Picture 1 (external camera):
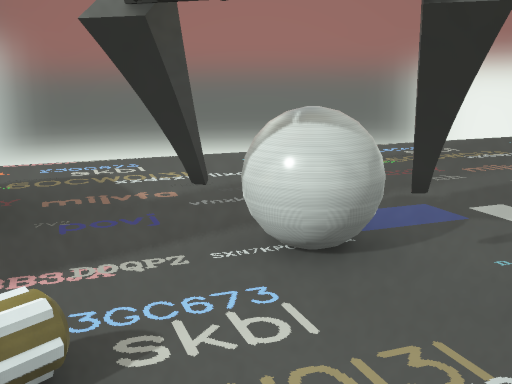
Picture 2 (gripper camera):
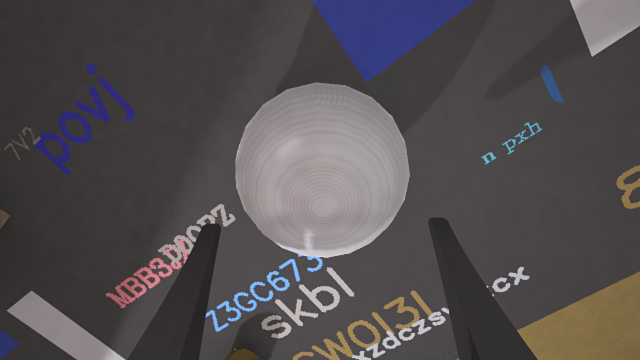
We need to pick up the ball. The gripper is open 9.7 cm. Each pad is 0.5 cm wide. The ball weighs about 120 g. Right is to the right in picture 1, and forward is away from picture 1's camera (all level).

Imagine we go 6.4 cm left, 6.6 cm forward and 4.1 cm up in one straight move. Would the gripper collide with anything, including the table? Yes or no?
Yes
